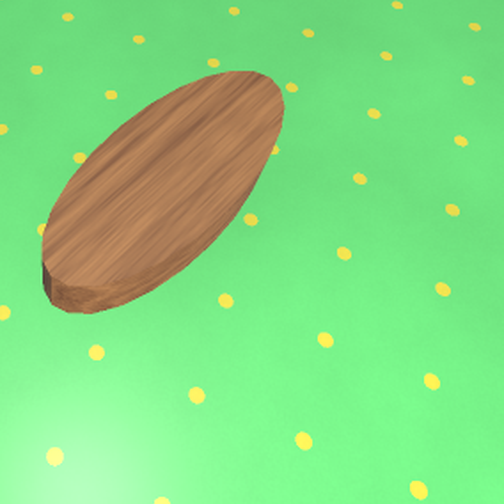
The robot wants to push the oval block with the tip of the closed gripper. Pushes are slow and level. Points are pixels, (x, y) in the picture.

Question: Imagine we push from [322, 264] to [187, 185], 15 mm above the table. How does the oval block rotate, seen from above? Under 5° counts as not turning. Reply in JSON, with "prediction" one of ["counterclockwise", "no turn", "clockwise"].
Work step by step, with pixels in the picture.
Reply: In the picture, it goes mostly left.
The center of mass is at [166, 185]. Projected to the push's height, it's at [169, 175].
The push's line passes through the center of mass.
Pushing left, through the center of mass, slides it with almost no turn.
Answer: {"prediction": "no turn"}
